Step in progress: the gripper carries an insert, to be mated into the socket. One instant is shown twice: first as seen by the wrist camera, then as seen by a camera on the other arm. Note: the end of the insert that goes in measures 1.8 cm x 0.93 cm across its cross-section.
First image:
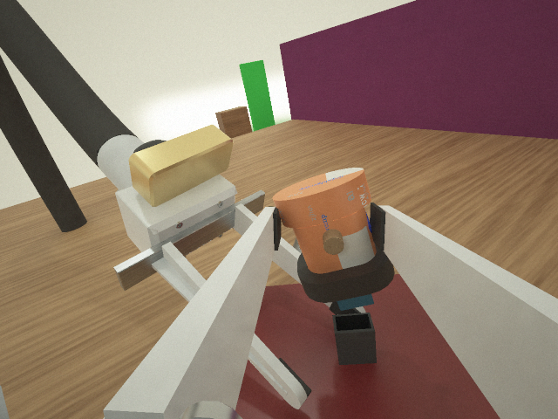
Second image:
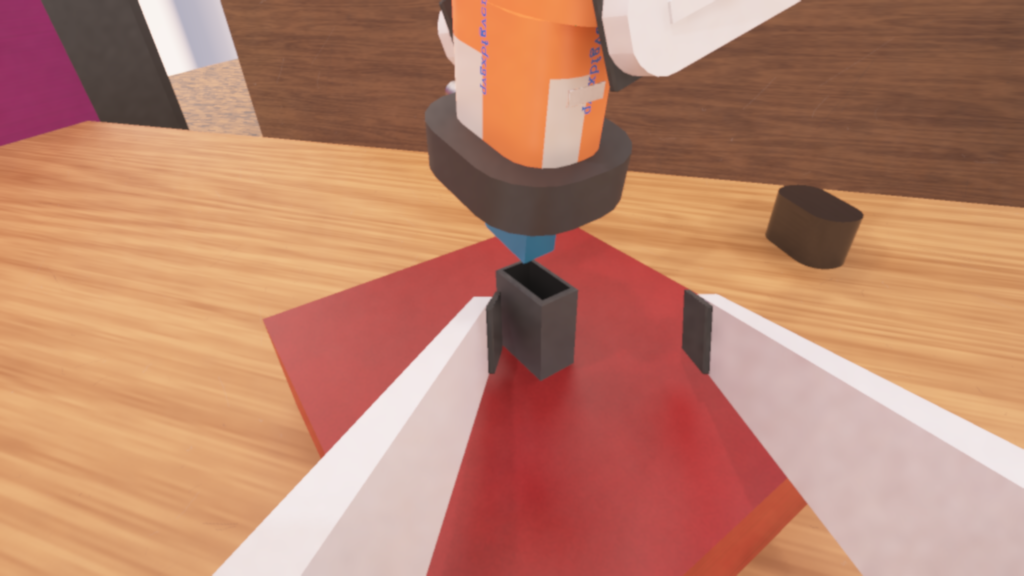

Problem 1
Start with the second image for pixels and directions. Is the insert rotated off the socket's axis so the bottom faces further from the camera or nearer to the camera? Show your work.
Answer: If it were straight, the insert would be seen about 61° from end-on
It's seen about 51° from end-on
Its top leans 61 - 51 = 10° nearer to the camera, so its bottom points further from the camera
Answer: Further

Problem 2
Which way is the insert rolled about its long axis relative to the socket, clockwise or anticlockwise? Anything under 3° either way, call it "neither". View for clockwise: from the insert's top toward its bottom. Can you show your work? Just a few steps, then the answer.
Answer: Across its bottom, its midline runs from (504, 244) to (532, 233)
Matched to the socket, that would run from (504, 244) to (532, 233)
So it's rolled about 0°
Answer: neither
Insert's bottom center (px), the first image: (355, 301)
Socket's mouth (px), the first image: (352, 322)
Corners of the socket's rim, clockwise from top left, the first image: (335, 316), (367, 314), (371, 328), (336, 330)
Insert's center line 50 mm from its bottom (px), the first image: (329, 223)
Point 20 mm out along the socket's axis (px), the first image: (350, 295)
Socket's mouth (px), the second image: (535, 278)
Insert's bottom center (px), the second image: (518, 239)
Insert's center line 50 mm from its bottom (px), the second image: (531, 32)
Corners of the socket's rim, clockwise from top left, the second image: (502, 270), (529, 259), (570, 287), (542, 300)
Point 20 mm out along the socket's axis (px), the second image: (535, 212)
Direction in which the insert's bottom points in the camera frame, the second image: [-0.04, 0.71, 0.70]
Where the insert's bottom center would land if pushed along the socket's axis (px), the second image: (519, 277)
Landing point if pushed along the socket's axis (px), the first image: (357, 317)

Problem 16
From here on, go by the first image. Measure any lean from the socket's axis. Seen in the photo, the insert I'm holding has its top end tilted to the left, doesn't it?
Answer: Yes
